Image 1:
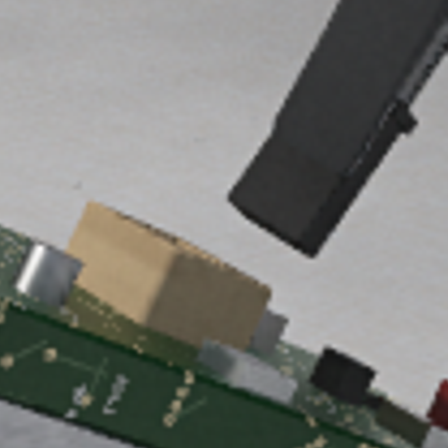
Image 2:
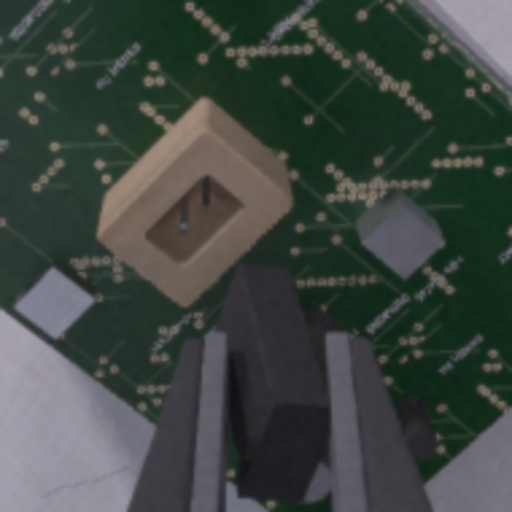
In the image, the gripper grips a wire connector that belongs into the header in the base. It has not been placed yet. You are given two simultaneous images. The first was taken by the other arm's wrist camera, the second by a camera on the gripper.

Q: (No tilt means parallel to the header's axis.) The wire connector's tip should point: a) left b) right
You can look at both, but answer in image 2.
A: b
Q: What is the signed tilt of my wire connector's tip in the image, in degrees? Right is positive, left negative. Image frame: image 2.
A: -8.2°
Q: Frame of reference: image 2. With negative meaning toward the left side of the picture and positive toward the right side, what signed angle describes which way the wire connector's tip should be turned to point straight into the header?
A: +8.2°
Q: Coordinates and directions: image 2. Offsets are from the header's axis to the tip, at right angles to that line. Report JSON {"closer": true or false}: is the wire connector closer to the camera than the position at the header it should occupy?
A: {"closer": false}
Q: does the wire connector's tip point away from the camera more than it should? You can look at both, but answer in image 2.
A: no
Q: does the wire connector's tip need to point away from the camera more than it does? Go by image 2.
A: yes
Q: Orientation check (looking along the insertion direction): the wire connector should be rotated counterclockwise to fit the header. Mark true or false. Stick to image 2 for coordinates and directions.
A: False
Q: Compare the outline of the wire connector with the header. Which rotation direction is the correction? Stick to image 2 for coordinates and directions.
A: Clockwise
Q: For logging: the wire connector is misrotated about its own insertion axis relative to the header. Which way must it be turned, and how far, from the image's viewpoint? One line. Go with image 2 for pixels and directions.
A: clockwise 27.1 degrees
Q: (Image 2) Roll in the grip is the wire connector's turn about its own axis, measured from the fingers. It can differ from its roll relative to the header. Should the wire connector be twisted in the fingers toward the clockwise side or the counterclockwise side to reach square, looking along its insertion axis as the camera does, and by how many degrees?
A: the counterclockwise side, 18.6 degrees
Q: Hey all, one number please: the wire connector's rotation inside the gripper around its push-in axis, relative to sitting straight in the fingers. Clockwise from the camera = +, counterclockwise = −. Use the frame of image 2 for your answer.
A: 18.6°
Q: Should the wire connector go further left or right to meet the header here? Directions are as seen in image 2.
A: left
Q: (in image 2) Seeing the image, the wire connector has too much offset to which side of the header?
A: The right
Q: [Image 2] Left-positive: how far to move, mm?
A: 6.5 mm
